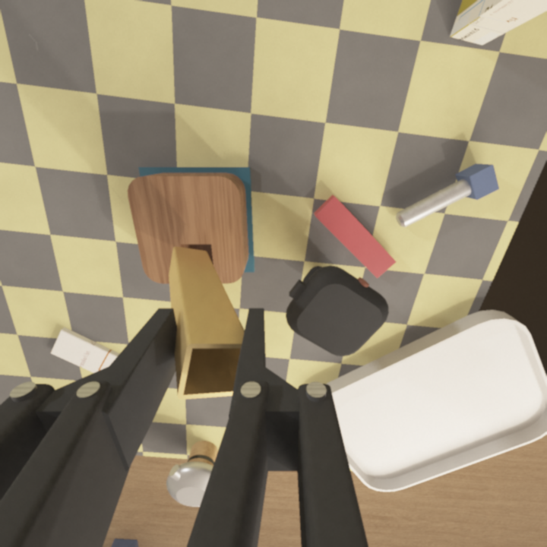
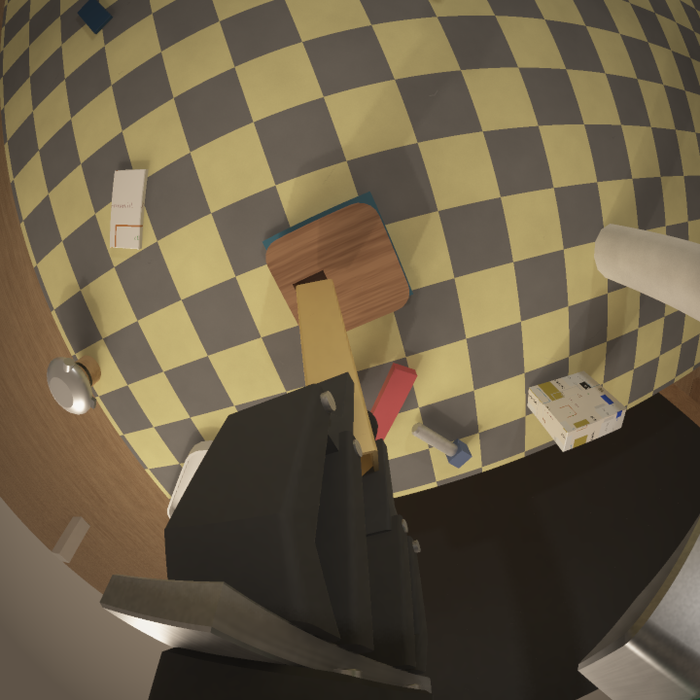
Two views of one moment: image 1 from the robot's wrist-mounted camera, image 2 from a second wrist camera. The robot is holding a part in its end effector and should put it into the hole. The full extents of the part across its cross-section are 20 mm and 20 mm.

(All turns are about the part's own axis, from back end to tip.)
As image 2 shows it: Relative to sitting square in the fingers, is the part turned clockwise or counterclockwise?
clockwise
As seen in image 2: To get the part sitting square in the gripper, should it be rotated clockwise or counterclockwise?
counterclockwise
